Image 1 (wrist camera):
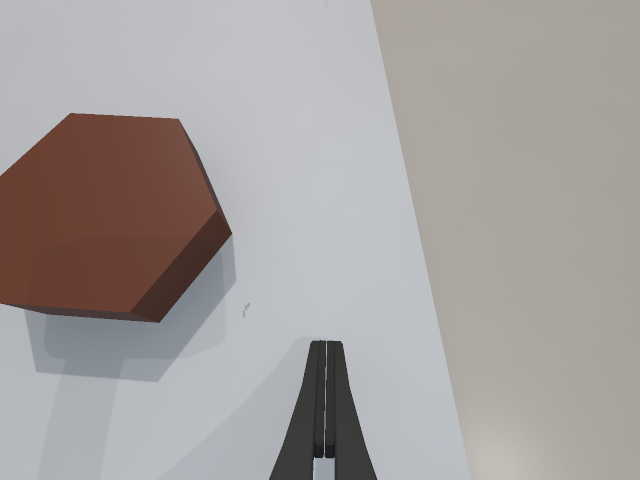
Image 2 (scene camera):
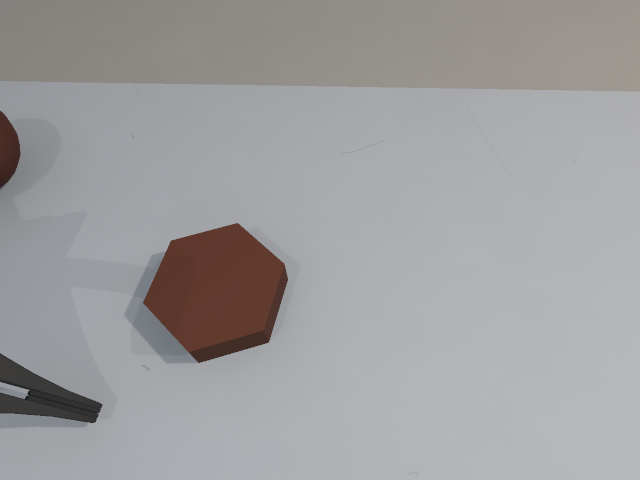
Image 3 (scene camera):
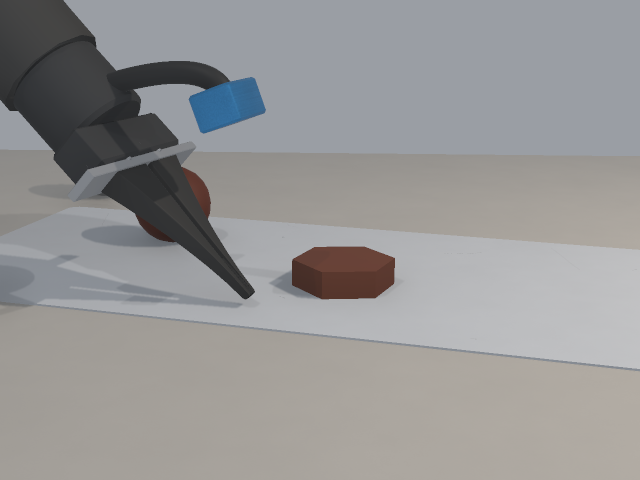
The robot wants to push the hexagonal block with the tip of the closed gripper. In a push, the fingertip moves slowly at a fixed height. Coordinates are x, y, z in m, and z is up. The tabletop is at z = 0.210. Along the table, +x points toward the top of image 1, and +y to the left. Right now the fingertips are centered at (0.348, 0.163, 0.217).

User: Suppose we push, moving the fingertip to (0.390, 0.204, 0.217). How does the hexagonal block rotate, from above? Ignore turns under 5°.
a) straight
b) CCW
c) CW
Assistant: b

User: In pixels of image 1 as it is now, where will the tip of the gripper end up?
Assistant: (194, 208)
